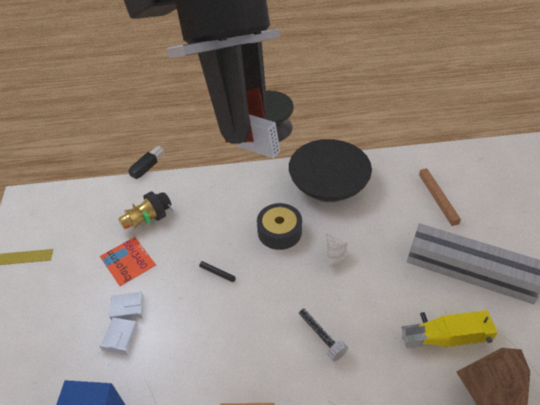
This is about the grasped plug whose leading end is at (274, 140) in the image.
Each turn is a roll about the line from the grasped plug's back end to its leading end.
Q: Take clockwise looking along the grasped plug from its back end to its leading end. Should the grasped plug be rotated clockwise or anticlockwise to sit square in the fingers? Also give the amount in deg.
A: 20° anticlockwise

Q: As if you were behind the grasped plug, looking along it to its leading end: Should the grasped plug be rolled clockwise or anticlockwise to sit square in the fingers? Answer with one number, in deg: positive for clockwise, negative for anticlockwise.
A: -20
